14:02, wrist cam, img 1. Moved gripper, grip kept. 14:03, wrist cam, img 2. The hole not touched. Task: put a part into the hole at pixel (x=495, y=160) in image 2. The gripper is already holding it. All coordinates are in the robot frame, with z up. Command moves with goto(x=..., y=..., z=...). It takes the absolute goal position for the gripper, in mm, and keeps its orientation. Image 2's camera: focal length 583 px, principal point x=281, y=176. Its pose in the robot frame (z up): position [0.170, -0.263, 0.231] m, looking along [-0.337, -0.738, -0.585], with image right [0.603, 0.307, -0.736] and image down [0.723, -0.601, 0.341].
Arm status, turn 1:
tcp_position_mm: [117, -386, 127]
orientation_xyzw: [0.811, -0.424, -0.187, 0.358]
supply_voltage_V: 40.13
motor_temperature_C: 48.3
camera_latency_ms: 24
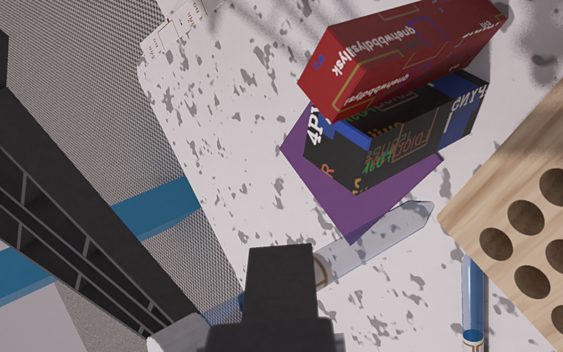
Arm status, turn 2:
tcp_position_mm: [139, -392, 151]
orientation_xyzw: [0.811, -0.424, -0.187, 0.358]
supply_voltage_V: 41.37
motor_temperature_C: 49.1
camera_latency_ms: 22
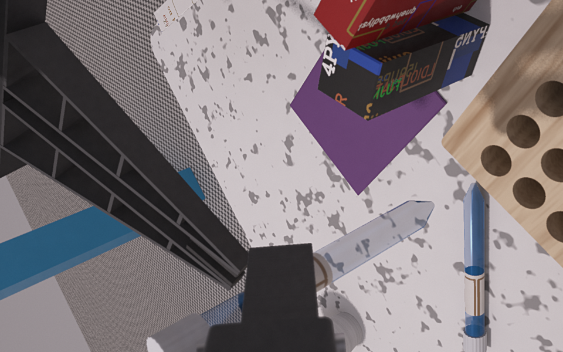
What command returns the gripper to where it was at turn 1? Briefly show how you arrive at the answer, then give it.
Now at [139, -392, 151]
Move by [-22, 6, -24]
x: 139 - 22 = 117
y: -392 + 6 = -386
z: 151 - 24 = 127
Answer: goto(x=117, y=-386, z=127)
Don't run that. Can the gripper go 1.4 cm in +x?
goto(x=153, y=-392, z=151)
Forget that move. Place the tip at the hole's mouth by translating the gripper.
goto(x=138, y=-393, z=110)
